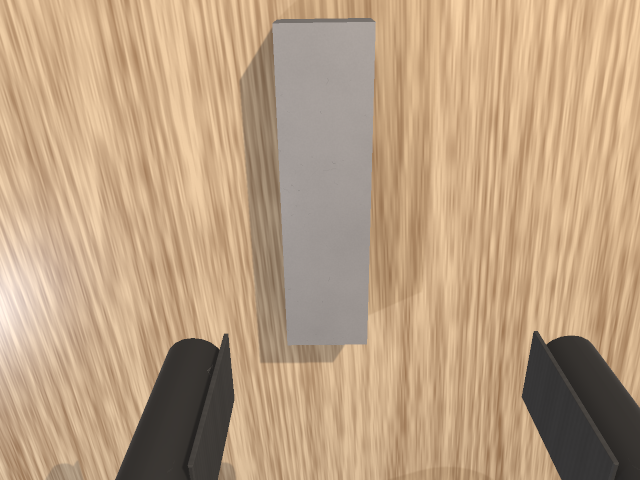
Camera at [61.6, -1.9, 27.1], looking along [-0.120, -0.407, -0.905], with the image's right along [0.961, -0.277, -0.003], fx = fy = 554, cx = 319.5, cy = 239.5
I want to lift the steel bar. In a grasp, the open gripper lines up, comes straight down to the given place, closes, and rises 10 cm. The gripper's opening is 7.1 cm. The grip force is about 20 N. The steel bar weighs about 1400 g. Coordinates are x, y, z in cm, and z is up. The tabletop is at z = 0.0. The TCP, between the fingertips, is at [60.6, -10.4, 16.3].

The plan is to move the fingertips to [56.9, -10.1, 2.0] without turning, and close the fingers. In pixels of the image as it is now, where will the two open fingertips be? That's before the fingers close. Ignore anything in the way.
[201, 190] and [349, 189]

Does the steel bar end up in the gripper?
No.
